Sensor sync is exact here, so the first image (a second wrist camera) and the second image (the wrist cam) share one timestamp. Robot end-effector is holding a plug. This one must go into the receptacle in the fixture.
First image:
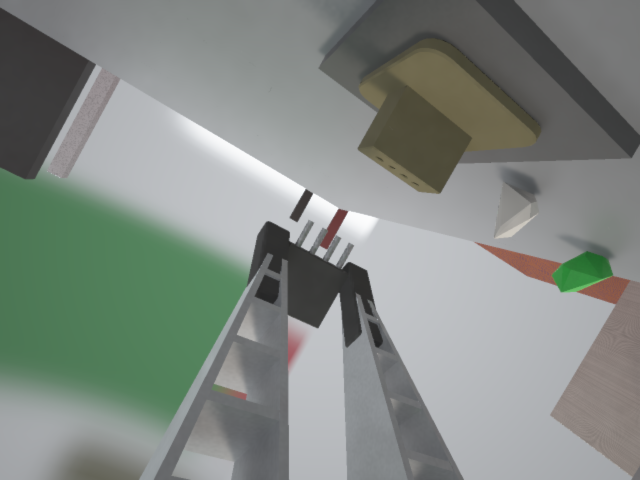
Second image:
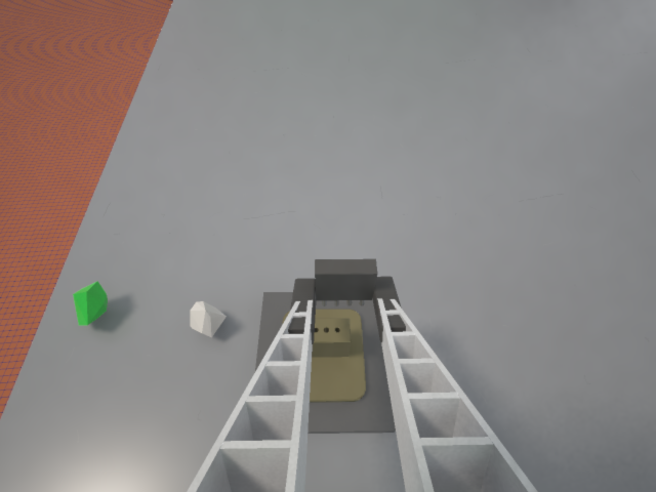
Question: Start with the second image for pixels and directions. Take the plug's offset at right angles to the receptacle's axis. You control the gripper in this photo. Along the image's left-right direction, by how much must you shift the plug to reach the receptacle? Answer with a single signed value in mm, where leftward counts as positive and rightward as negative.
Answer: +9.2 mm

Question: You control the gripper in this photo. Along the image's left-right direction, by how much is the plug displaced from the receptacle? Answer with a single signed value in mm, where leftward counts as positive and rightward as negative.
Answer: -9.2 mm
